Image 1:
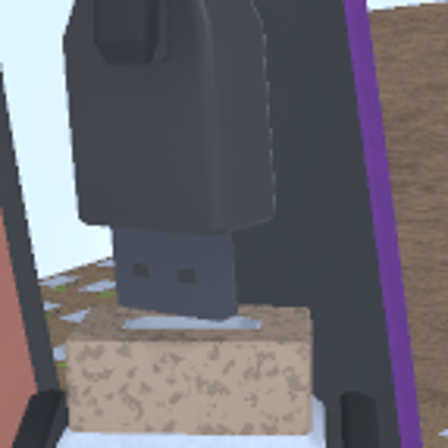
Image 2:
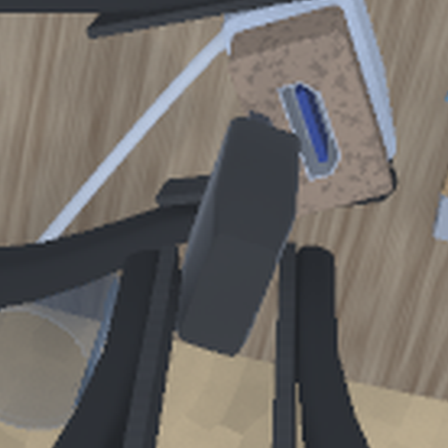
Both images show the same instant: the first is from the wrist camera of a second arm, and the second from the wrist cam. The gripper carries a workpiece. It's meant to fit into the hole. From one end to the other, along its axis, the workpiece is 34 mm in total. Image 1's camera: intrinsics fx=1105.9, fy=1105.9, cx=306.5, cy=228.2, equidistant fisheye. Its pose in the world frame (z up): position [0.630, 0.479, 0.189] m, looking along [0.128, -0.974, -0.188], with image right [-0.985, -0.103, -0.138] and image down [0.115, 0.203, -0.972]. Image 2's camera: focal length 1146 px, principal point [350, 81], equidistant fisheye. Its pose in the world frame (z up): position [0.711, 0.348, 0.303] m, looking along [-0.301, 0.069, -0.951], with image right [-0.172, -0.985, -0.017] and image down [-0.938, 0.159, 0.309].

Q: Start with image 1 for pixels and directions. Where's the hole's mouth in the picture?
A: [193, 322]

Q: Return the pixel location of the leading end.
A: [182, 309]

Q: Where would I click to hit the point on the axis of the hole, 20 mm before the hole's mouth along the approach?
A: [189, 139]

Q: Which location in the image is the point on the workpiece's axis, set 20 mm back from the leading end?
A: [165, 111]

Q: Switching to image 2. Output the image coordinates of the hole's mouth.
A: [312, 130]

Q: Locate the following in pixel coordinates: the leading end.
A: [249, 159]

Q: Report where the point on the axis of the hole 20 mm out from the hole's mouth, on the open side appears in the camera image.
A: [314, 207]

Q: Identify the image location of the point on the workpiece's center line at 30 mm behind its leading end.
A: [229, 278]

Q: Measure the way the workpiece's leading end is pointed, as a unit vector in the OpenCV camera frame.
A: [0.00, -0.38, 0.93]

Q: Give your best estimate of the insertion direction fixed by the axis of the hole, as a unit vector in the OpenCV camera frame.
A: [-0.04, -0.43, 0.90]

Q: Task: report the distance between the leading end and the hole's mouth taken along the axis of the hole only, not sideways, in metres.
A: 0.0037 m

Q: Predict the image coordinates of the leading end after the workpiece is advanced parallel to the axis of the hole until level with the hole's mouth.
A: [250, 146]

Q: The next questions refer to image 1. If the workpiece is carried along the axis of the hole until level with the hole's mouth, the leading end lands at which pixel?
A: [183, 344]

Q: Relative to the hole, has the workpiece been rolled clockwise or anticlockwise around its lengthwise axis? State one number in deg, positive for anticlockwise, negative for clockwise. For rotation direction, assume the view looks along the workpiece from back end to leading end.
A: -36.2

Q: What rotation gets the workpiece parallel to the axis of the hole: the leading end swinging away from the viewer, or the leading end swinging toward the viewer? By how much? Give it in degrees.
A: toward, 0.8°

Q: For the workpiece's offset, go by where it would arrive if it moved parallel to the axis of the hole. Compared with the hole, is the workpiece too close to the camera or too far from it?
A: Too close

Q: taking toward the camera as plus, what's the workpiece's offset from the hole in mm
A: +8.7 mm

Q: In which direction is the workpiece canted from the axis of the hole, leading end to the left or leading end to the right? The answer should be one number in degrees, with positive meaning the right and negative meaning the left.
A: +3.8

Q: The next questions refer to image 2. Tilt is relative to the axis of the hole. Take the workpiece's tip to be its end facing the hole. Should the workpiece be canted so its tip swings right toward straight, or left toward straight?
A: Left

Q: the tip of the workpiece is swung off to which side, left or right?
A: right
